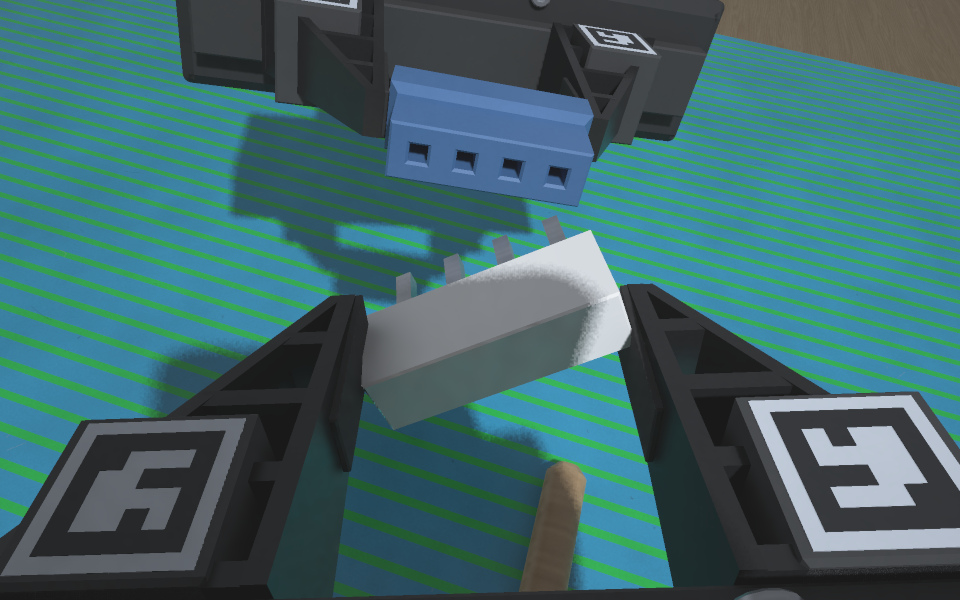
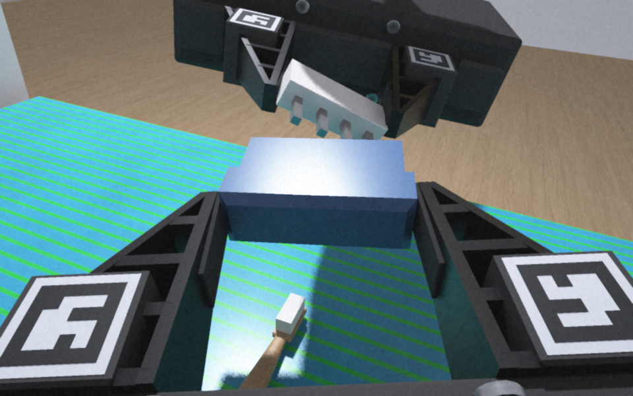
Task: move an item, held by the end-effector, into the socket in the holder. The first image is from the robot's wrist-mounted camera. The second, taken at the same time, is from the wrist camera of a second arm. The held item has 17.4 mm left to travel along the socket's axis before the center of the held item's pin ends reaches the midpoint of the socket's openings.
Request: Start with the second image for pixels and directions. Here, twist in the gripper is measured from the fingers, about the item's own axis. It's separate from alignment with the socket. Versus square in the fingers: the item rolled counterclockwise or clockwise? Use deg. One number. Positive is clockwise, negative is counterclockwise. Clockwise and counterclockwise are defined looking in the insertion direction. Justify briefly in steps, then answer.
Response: Across its leading end, its midline runs from (291, 118) to (374, 158)
Square in the fingers, that would run from (287, 132) to (381, 146)
So it's rolled about 19° counterclockwise
Answer: -19
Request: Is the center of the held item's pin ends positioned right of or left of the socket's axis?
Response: right
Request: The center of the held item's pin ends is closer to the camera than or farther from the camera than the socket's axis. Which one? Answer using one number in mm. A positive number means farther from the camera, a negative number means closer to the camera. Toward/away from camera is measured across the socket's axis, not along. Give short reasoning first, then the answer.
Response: The second image: leading end at (334, 139), socket at (326, 156)
The first image: leading end at (477, 252), socket at (488, 166)
Let g be the gap along the axis, d the offset away from the second image's camera, and s the offset to the right in the second image
s ≈ 1.6 mm
In the second image it looks 5.0 mm out along the axis: 0.57 g - 0.82 d + 0.01 s = 5.0
In the first image it looks 12.9 mm out along the axis: 0.44 g + 0.89 d - 0.08 s = 12.9
Solving: g = 17.4 mm, d = 6.0 mm
Answer: 6.0
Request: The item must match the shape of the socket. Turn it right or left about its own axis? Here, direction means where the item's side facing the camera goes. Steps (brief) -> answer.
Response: Across its leading end, its midline runs from (291, 118) to (374, 158)
Matched to the socket, that would run from (286, 140) to (382, 137)
So it's rolled about 31° right
Answer: left
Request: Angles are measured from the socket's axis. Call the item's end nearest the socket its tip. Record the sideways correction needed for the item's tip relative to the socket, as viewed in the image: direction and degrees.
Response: Left, 6°
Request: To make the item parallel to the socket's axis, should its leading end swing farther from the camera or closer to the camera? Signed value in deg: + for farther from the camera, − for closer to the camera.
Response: -1
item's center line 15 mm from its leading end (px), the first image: (489, 313)
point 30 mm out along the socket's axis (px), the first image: (491, 267)
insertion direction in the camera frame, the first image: [0.00, -0.61, 0.79]
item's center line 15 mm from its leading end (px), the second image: (333, 111)
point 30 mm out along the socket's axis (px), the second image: (334, 97)
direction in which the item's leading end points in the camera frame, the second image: [0.00, 0.66, -0.75]
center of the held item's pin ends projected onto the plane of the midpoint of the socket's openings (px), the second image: (329, 177)
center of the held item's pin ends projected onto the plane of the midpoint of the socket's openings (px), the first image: (477, 197)
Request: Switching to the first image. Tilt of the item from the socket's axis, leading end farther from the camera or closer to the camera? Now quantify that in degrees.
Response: 0°
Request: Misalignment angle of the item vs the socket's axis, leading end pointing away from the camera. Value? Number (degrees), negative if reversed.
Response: 0
